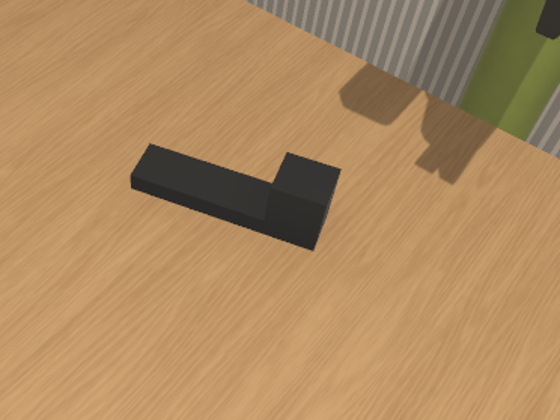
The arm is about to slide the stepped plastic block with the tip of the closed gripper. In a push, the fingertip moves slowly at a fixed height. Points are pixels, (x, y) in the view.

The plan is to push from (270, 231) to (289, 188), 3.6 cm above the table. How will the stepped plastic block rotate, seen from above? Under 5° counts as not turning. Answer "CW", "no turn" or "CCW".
CCW

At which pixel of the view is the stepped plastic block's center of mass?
(255, 195)

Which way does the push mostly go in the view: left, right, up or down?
up
